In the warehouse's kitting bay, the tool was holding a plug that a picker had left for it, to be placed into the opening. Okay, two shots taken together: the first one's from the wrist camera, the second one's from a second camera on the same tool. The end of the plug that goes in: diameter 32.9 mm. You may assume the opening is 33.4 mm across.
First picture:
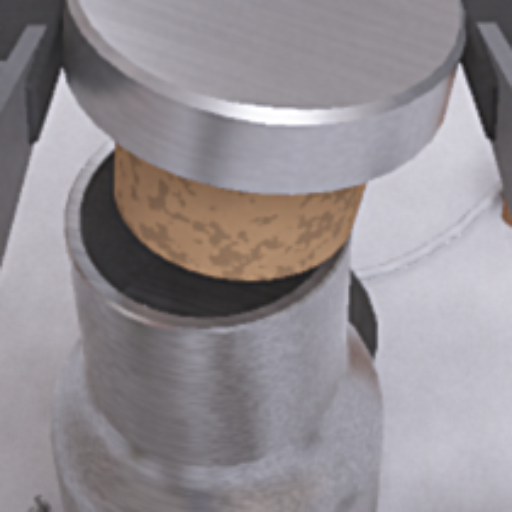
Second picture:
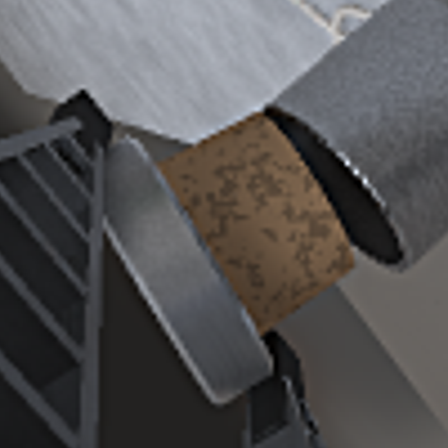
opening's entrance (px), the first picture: [209, 209]
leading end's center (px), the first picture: [236, 189]
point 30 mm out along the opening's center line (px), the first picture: [201, 42]
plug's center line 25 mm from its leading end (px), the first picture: [262, 31]
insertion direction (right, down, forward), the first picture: [-0.01, 0.73, 0.68]
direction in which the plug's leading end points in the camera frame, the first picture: [-0.14, 0.81, 0.57]
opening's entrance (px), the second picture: [332, 191]
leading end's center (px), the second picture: [304, 190]
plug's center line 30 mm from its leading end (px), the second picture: [150, 284]
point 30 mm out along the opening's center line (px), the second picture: [200, 309]
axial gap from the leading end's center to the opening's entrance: 4 mm
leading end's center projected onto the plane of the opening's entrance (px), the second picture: [321, 175]
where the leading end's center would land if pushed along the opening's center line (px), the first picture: [237, 209]
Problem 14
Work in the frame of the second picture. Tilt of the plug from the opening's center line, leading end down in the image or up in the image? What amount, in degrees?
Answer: down, 10°
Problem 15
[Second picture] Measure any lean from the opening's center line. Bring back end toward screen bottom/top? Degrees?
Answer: Toward screen bottom, 10°
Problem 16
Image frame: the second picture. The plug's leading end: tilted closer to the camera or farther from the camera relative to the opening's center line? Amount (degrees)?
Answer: closer, 4°
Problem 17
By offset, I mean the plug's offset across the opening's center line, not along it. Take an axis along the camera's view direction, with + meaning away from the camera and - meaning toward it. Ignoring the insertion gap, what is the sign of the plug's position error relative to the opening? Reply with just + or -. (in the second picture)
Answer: -
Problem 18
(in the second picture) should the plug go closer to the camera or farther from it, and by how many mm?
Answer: farther from the camera, 1 mm
